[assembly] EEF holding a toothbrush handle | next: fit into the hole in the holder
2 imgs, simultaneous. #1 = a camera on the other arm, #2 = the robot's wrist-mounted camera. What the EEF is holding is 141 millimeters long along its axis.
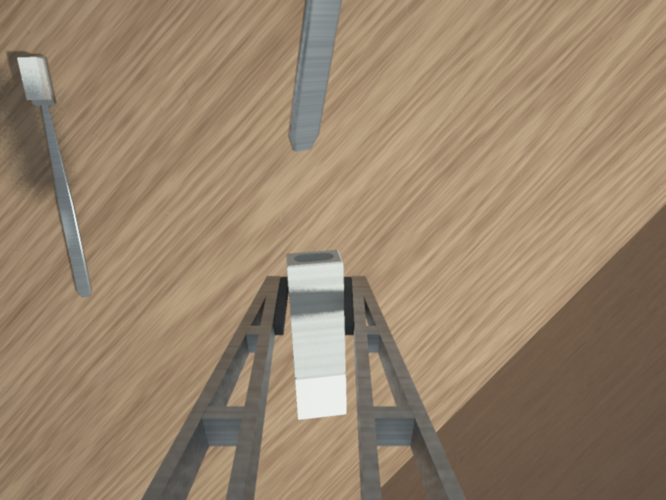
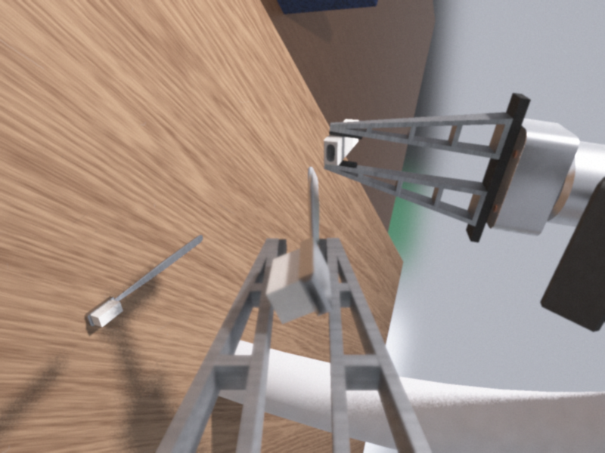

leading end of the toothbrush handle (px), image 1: [301, 149]
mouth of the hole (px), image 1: [313, 257]
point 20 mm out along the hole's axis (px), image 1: [310, 186]
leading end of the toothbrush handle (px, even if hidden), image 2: [312, 172]
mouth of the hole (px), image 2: [330, 153]
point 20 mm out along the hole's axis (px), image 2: [320, 164]
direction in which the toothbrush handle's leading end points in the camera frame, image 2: [0.02, -0.32, 0.95]
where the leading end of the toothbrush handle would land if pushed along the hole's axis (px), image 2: [328, 155]
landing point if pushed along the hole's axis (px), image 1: [307, 256]

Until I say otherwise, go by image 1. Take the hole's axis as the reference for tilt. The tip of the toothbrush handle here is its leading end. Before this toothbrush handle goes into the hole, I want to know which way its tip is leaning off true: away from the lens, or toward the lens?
Away from the lens

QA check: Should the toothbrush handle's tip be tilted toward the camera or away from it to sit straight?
The tip should be tilted 18.6° toward the camera.

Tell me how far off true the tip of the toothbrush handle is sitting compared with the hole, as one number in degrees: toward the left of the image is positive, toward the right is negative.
10.4°

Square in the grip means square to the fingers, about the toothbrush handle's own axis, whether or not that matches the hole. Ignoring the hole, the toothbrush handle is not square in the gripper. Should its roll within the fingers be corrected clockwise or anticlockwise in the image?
Clockwise

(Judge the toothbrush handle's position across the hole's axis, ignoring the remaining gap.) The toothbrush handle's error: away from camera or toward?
Away from the camera.

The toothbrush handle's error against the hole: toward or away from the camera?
Away

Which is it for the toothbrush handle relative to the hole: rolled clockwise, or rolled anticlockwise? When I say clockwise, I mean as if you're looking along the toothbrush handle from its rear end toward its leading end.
anticlockwise

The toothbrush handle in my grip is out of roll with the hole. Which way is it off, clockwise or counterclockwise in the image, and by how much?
Counterclockwise, by 25.3°.

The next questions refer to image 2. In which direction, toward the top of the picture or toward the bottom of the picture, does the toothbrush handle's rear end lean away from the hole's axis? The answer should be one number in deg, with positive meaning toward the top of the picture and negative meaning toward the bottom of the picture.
9.6

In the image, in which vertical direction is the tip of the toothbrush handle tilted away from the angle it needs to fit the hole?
Down
